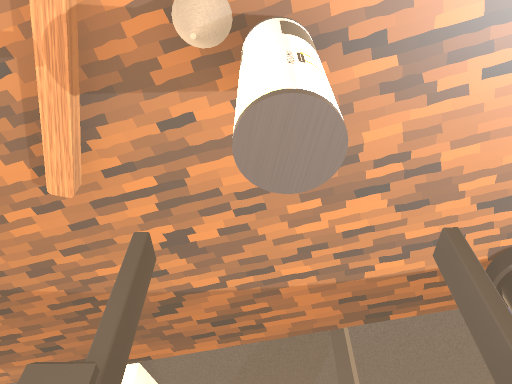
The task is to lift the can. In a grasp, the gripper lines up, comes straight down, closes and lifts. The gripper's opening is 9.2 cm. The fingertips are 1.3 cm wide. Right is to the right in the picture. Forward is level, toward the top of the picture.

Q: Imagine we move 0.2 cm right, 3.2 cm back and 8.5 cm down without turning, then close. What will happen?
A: It slips out as the fingers close.
